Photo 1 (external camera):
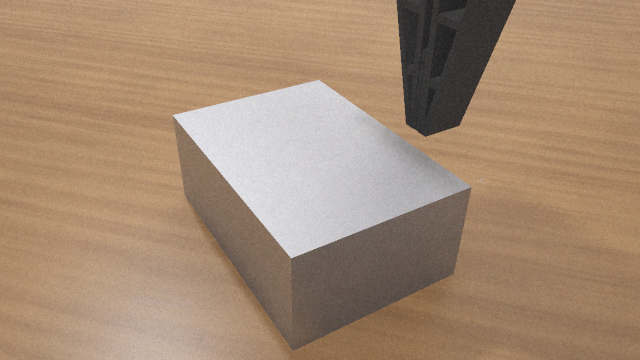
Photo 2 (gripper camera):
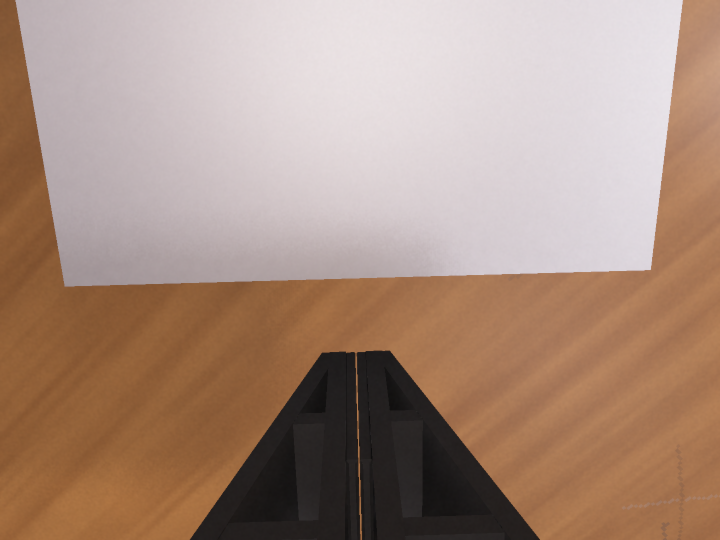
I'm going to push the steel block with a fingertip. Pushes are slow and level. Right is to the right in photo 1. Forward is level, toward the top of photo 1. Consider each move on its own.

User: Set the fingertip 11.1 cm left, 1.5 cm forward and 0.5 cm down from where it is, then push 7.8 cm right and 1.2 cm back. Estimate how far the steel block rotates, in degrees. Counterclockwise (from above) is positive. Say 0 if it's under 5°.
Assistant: -23

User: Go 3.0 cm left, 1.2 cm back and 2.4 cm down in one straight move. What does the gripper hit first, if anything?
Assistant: The steel block

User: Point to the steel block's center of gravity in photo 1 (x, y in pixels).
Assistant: [308, 191]

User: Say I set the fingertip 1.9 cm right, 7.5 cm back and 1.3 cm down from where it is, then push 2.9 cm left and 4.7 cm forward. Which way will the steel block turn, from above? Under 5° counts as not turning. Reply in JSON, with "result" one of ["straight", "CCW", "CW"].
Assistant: {"result": "CCW"}

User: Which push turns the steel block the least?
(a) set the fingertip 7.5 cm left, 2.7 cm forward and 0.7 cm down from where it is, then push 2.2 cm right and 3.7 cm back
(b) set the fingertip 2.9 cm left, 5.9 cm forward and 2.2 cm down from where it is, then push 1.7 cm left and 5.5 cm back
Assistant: (a)

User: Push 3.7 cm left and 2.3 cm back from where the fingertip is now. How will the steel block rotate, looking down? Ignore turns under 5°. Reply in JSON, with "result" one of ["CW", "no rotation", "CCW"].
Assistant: {"result": "no rotation"}

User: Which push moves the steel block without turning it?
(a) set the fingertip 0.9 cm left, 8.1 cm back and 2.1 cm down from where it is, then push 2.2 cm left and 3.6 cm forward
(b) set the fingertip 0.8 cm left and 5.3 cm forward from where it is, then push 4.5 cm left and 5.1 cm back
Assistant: (a)

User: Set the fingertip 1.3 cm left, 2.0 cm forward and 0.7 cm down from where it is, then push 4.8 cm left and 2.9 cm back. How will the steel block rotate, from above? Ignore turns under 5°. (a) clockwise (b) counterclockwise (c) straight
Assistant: b

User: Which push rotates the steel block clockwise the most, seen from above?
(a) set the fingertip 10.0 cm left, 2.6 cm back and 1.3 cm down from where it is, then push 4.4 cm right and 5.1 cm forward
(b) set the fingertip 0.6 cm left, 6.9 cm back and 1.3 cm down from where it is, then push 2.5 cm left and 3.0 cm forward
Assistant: (a)
